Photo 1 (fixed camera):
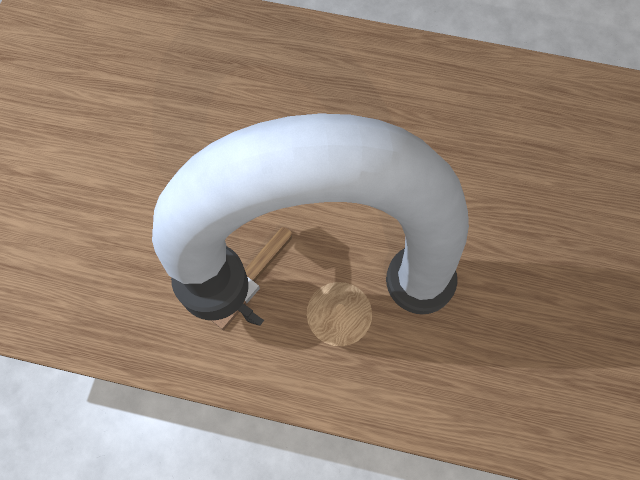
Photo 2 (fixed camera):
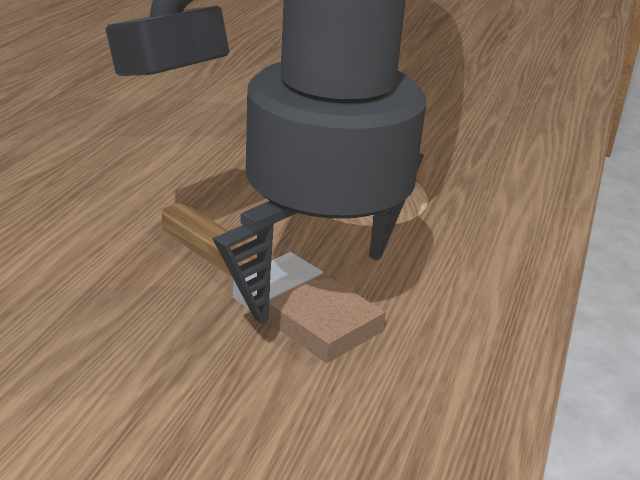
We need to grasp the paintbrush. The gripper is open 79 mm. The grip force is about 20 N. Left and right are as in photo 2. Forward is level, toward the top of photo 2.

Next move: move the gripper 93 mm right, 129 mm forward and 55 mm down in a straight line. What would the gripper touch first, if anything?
The paintbrush
